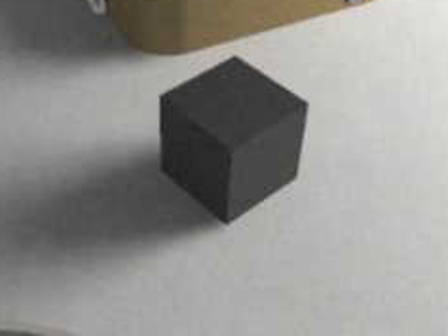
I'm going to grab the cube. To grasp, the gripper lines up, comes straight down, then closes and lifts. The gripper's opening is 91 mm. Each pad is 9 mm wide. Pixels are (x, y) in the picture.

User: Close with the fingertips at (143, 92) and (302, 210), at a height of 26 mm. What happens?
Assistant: It's held firmly, and lifts cleanly.
